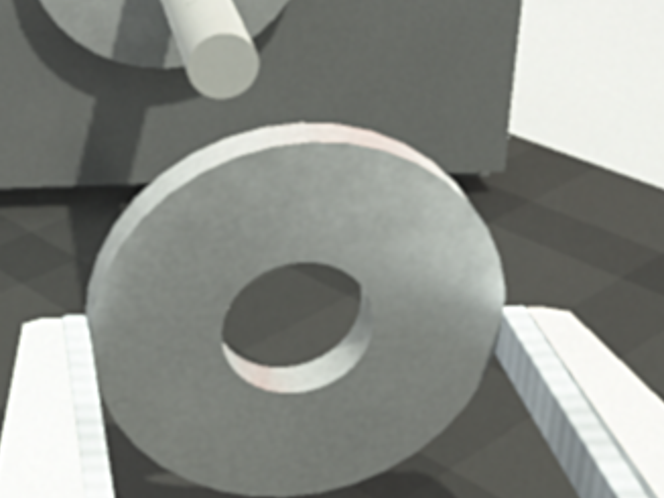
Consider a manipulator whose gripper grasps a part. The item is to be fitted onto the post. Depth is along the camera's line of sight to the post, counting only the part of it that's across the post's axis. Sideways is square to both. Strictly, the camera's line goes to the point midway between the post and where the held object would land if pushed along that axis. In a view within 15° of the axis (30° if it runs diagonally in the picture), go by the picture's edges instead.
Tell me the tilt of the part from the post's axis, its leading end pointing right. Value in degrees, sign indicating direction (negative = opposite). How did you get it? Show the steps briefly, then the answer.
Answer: Leading end at (287, 305)
10 mm back along its center line: (314, 365)
If it were straight, that would be at (309, 364)
The difference has a component of 4.3 px right
At about 11.32 px/mm, that's 4.3 / 11.32 = 0.4 mm
Its back end leans asin(0.4 / 10) = 2° that way, so its leading end points left
Final answer: -2
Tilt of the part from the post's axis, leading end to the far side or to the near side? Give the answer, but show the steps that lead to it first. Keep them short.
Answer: If it were straight, the part would be seen about 33° from end-on
It's seen about 35° from end-on
Its back end leans 35 - 33 = 2° to the far side, so its leading end points to the near side
Final answer: near side
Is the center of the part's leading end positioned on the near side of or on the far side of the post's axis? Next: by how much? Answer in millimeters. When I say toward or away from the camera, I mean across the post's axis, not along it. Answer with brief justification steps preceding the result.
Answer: Leading end at (287, 305), post at (223, 66)
Gap along the axis ≈ 24.2 mm
Pushed straight on, it lands at (243, 189)
Its miss has a component of 122.2 px to the far side
Scale that way ≈ 8.31 px/mm
Offset = 122.2 / 8.31 = 14.7 mm
Final answer: 14.7 mm to the far side
